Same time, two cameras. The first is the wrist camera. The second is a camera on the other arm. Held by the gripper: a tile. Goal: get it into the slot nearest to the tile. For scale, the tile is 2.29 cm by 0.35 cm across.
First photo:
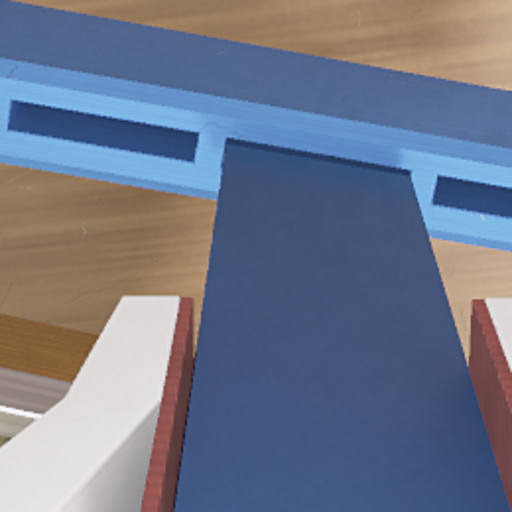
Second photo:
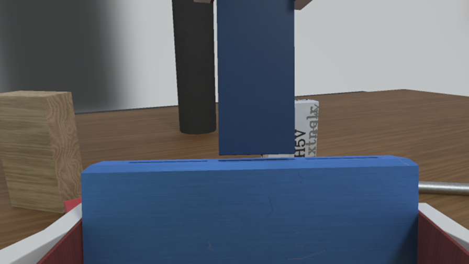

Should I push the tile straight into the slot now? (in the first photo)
Yes. It's lined up and straight, so slide it straight in.

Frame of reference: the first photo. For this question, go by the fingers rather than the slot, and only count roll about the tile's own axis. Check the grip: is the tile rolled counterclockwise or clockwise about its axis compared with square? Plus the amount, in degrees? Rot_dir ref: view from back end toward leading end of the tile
10° clockwise
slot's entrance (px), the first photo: x=316, y=169
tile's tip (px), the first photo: x=316, y=173
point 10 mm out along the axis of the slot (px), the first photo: x=318, y=198
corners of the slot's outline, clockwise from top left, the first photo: x=226, y=138, x=411, y=171, x=404, y=199, x=221, y=167
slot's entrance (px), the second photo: x=256, y=159
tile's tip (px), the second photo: x=256, y=154
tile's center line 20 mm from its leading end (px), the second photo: x=255, y=88
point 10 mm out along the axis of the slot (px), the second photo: x=256, y=126
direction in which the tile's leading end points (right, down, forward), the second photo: [0.01, 1.00, 0.04]
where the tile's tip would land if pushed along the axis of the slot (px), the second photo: x=256, y=159
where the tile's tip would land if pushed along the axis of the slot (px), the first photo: x=315, y=168
